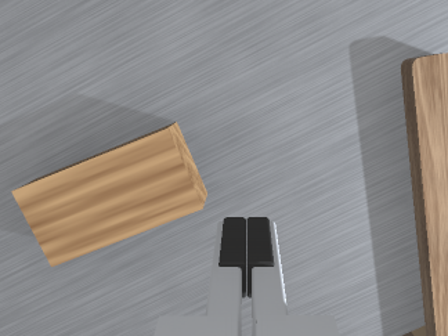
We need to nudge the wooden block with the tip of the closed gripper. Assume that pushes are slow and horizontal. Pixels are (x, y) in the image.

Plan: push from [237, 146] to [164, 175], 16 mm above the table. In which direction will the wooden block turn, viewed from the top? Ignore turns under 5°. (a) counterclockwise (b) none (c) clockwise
b
